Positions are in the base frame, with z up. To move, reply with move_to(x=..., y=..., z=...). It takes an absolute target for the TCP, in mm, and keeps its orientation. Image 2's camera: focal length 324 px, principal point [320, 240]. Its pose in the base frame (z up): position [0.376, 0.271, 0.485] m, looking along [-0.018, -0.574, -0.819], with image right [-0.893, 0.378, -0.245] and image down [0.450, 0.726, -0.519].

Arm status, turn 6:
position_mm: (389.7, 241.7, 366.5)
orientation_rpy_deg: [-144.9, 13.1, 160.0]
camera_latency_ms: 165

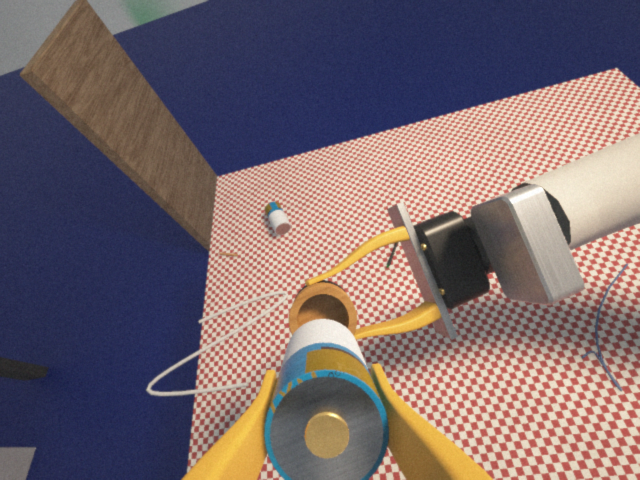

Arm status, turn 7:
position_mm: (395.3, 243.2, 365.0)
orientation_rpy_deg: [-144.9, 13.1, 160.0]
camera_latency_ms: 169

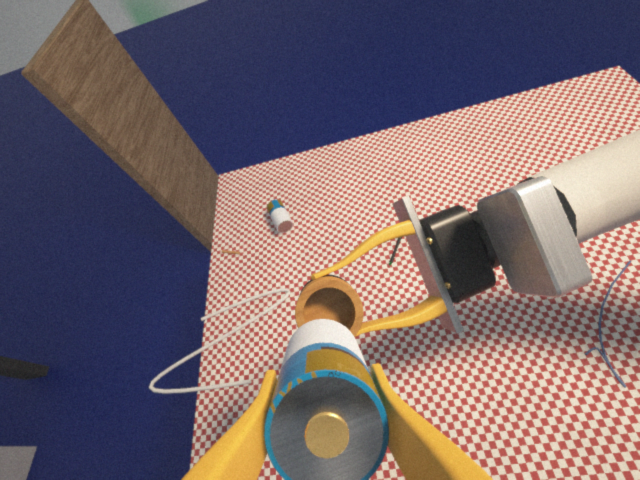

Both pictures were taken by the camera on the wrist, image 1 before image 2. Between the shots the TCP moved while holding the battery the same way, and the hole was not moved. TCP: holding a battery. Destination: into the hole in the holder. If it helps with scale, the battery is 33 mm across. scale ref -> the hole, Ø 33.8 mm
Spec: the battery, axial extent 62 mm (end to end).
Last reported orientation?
[-144.9, 13.1, 160.0]

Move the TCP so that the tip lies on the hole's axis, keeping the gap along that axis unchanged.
move_to(x=387.8, y=240.8, z=366.6)

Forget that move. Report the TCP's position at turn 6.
(389.7, 241.7, 366.5)
